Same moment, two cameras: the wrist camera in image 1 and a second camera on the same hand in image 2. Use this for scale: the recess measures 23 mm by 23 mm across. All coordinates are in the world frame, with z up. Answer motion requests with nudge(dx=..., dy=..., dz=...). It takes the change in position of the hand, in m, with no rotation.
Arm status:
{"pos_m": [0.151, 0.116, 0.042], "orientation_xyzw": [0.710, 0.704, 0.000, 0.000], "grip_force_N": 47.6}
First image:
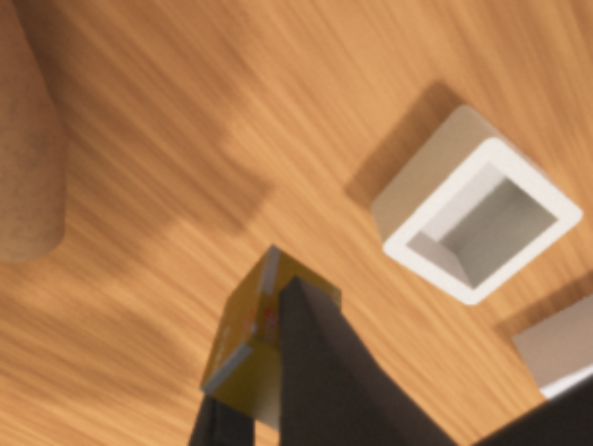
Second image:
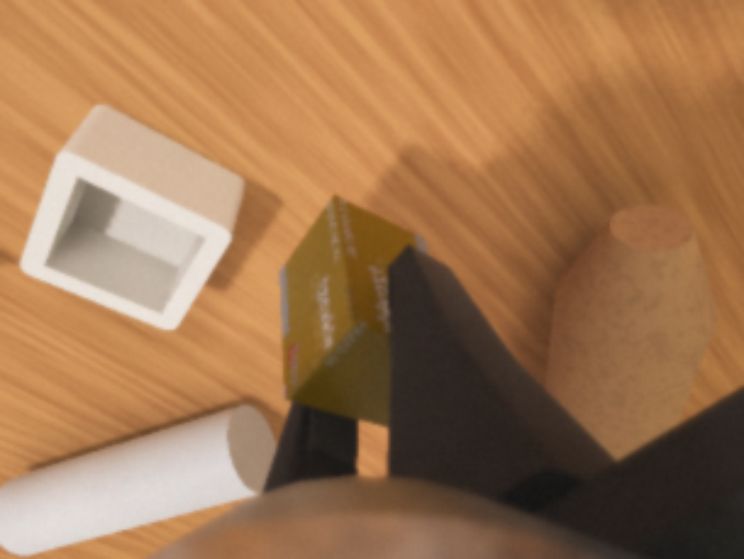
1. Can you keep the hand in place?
nudge(dx=0.000, dy=0.000, dz=0.000)
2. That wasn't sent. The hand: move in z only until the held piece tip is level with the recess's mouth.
nudge(dx=0.000, dy=0.000, dz=-0.011)
